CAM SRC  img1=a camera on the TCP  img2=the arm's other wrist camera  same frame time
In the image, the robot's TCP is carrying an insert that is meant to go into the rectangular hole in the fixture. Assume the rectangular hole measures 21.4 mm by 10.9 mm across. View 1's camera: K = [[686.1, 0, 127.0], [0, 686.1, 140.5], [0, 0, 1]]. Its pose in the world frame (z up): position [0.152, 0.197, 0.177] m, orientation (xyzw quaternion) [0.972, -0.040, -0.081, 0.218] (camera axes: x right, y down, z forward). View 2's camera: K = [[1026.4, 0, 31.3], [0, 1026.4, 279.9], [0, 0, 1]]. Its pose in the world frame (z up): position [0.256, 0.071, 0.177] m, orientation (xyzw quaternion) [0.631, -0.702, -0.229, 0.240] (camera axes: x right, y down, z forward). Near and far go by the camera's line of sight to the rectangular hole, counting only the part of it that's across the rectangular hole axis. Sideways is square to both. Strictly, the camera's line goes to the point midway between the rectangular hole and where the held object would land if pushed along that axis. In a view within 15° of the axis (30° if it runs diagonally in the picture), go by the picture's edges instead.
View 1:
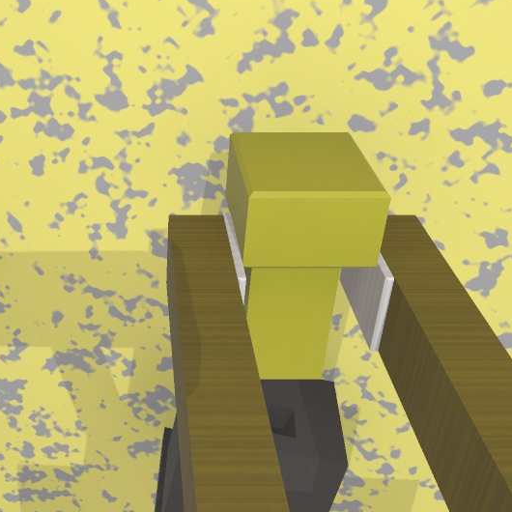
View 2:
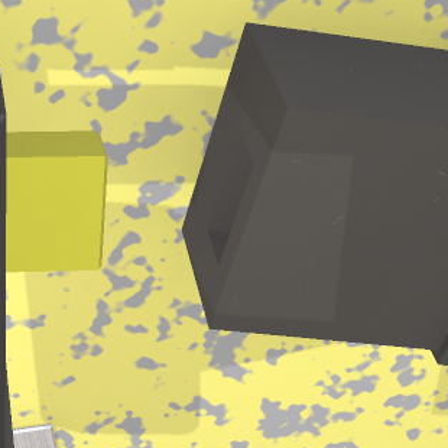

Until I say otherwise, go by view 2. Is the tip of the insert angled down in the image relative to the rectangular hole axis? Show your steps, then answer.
Tip at (101, 200)
10 mm back along its center line: (42, 201)
If it were straight, that would be at (43, 194)
The difference has a component of 7.6 px down in the image
At about 5.93 px/mm, that's 7.6 / 5.93 = 1.3 mm
Its rear end leans asin(1.3 / 10) = 7° that way, so its tip points up in the image
Final answer: no
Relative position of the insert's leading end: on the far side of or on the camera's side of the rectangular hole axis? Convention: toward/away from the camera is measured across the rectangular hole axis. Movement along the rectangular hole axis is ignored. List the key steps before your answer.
View 2: tip at (101, 200), rectangular hole at (229, 199)
View 1: tip at (276, 365), rectangular hole at (258, 415)
Let g be the gap along the axis, d the offset away from view 2's camera, and s the offset downward in view 2
s ≈ 2.7 mm
In view 2 it looks 21.3 mm out along the axis: 0.95 g + 0.31 d = 21.3
In view 1 it looks 0.7 mm across the axis (right is positive): -0.74 d - 0.68 s = 0.7
Solving: g = 23.5 mm, d = -3.4 mm
Final answer: camera's side
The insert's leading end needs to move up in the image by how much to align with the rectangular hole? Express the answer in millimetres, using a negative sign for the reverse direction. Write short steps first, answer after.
Tip at (101, 200), rectangular hole at (229, 199)
Gap along the axis ≈ 23.5 mm
Pushed straight in, it lands at (233, 215)
Its miss has a component of 15.3 px down in the image
Scale that way ≈ 5.75 px/mm
Offset = 15.3 / 5.75 = 2.7 mm
Final answer: 2.7
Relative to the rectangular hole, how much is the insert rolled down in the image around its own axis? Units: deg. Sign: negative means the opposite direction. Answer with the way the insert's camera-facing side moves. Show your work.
Across its tip, its midline runs from (98, 251) to (104, 146)
Matched to the rectangular hole, that would run from (97, 247) to (105, 150)
So it's rolled about 8° up in the image
Final answer: -8
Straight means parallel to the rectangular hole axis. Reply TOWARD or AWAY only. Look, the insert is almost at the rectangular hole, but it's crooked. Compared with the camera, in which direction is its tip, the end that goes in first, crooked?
TOWARD
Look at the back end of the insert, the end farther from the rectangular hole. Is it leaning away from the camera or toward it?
Away
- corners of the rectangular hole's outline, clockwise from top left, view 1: (221, 393), (293, 408), (296, 438), (221, 422)
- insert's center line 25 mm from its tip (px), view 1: (286, 292)
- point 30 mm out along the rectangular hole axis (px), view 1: (282, 337)
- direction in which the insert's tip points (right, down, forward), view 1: [0.00, 0.89, 0.46]
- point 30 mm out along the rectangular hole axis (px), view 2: (62, 180)
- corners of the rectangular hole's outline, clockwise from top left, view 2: (240, 131), (253, 164), (218, 265), (207, 230)
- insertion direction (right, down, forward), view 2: [0.99, 0.10, 0.14]
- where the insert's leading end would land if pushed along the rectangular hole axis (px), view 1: (257, 426)
